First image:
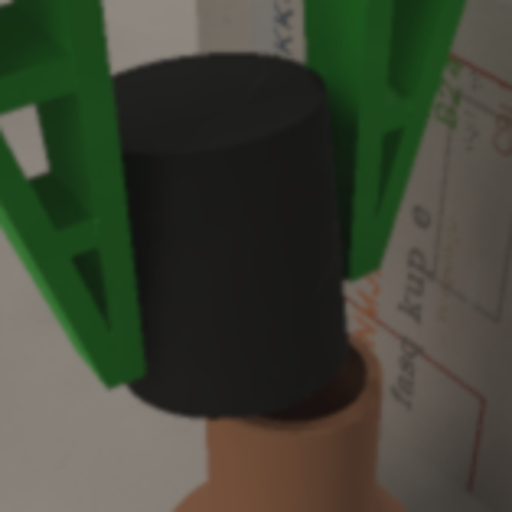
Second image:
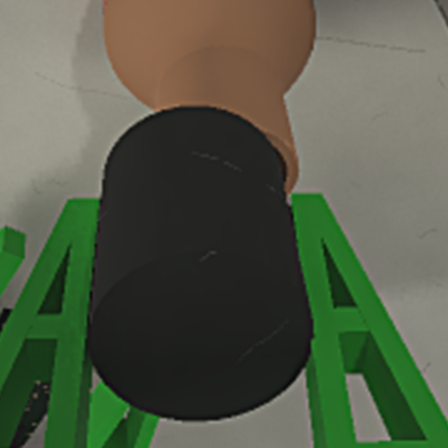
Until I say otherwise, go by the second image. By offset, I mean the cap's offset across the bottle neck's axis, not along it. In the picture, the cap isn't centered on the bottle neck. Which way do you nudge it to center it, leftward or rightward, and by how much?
Rightward, 6 mm
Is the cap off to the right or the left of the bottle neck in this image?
The left
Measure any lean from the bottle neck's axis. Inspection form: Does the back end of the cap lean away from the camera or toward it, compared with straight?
The back end leans 10° toward the camera.
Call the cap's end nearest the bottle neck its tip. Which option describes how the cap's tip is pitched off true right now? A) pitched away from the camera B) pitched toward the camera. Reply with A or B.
A
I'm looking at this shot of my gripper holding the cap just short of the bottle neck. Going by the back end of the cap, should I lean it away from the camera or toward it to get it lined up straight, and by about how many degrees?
Away from the camera, 10°
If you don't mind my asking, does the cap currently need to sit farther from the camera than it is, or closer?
farther
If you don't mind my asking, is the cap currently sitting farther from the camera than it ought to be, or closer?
closer
